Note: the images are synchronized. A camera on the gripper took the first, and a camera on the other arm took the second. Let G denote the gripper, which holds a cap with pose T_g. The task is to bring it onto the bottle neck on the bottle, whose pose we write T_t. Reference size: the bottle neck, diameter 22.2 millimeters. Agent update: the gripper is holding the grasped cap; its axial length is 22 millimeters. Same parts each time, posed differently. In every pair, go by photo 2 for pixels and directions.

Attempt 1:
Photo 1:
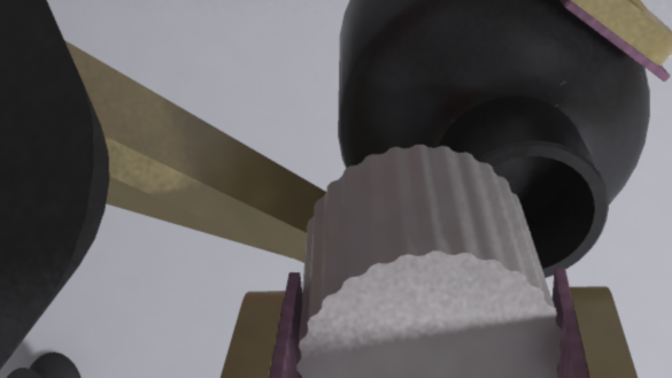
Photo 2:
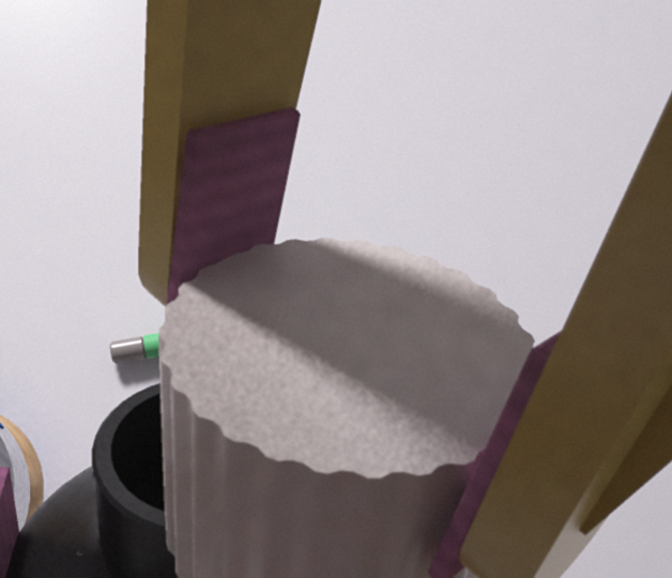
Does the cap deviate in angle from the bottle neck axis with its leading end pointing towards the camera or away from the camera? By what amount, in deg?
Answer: 0°
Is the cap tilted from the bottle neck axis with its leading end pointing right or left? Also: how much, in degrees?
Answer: 0°
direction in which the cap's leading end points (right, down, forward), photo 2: [0.00, 0.82, 0.57]
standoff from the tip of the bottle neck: 0 mm

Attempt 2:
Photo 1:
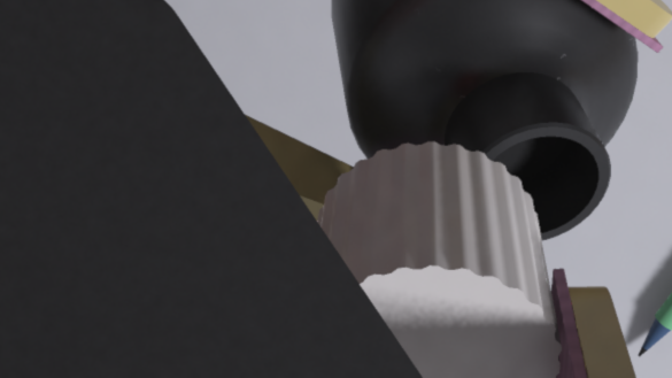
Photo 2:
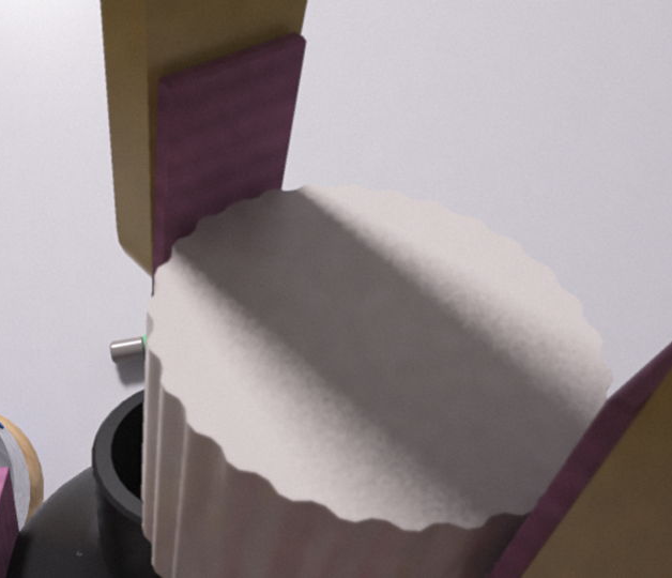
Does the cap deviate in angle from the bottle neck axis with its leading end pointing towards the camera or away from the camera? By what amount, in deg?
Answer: 9° away
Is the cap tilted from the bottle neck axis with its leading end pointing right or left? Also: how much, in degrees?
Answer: 5° left
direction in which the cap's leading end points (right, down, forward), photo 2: [-0.06, 0.72, 0.69]
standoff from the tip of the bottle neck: 8 mm

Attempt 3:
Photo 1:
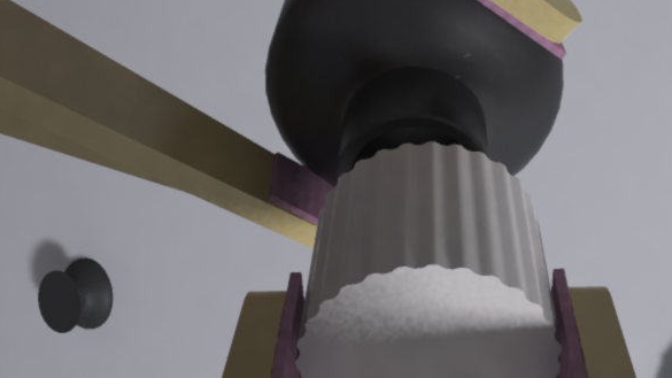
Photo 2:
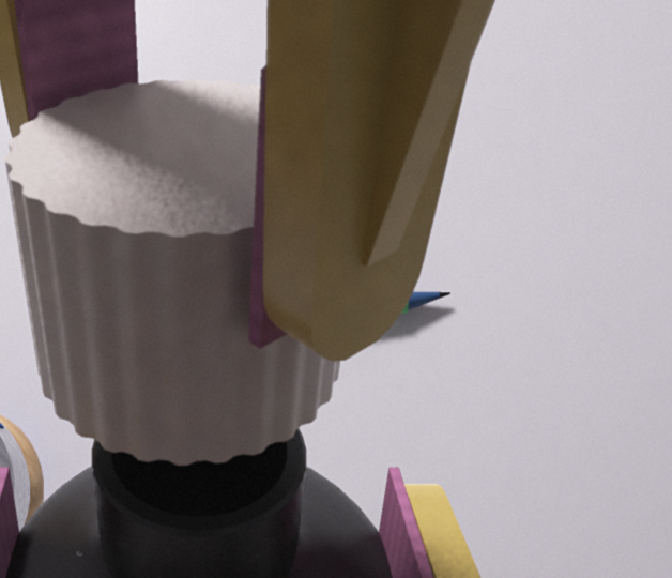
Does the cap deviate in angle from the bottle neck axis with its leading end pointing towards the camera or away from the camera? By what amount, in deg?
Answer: 0°
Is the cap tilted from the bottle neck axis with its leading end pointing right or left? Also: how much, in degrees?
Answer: 0°
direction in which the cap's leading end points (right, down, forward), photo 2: [0.00, 0.82, 0.57]
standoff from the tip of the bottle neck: 11 mm
